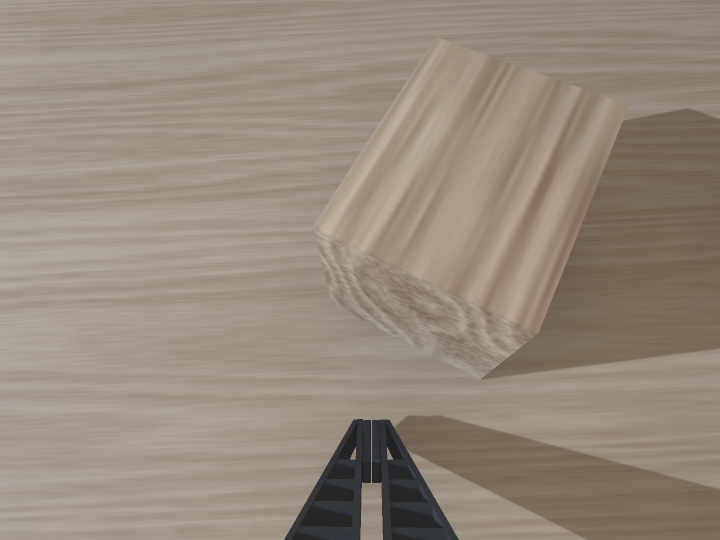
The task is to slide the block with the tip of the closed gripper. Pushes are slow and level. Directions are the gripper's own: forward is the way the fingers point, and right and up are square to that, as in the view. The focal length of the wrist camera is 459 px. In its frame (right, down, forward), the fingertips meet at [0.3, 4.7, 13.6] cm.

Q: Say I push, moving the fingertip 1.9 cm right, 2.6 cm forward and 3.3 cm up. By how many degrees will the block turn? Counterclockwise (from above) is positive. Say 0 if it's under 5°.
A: 0

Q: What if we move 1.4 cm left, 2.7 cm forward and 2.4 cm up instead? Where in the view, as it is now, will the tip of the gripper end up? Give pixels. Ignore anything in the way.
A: [329, 319]

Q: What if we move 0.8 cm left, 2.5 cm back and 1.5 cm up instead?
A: [337, 440]
